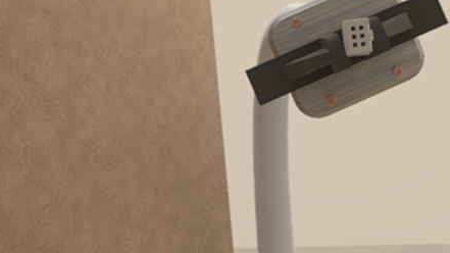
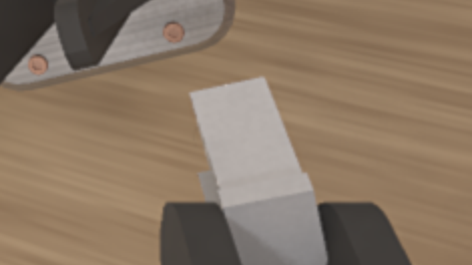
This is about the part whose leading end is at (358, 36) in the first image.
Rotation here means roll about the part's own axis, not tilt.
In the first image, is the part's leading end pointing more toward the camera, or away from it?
Toward

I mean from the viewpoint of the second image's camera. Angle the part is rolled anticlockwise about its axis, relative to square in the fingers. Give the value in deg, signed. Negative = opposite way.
+17
